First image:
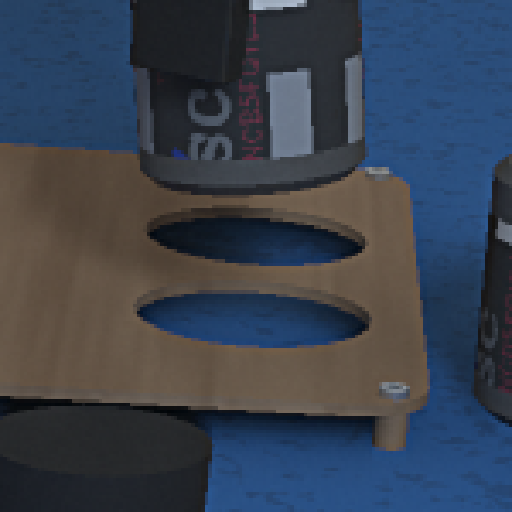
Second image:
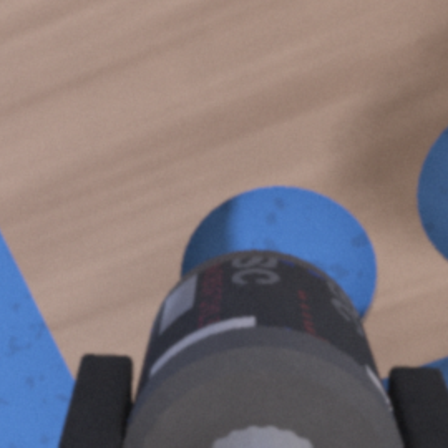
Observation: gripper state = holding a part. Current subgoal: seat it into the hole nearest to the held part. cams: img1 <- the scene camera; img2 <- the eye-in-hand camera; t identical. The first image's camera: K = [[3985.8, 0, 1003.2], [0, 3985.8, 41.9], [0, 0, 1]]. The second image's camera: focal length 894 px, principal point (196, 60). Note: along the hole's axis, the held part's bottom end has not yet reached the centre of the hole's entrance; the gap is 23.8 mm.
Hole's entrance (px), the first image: (253, 313)
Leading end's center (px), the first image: (254, 173)
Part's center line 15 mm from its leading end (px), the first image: (249, 78)
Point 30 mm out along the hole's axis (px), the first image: (268, 128)
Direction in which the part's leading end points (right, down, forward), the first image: [0.01, 0.98, 0.19]
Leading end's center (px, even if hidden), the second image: (257, 349)
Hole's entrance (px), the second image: (278, 278)
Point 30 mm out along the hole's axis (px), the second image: (290, 371)
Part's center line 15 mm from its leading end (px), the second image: (258, 394)
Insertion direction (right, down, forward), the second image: [0.03, -0.23, 0.97]
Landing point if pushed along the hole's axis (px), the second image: (252, 279)
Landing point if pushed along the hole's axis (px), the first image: (242, 320)
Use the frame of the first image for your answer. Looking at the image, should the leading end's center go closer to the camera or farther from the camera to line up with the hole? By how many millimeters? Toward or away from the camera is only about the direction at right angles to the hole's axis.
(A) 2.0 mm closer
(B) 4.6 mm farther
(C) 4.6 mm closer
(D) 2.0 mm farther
B
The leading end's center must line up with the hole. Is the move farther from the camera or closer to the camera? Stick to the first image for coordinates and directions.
Farther
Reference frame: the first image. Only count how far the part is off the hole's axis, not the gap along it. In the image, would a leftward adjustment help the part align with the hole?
No
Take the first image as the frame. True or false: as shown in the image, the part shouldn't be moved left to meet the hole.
True
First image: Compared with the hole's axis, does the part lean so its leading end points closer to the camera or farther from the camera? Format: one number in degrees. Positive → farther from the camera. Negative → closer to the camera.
-1.8
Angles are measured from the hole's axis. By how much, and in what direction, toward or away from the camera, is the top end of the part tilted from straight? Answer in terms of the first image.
1.8° away from the camera
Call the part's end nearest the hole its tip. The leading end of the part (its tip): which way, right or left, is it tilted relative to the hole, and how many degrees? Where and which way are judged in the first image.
Right, 7.0°
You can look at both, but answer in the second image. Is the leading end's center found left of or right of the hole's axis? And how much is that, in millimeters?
4.9 mm left
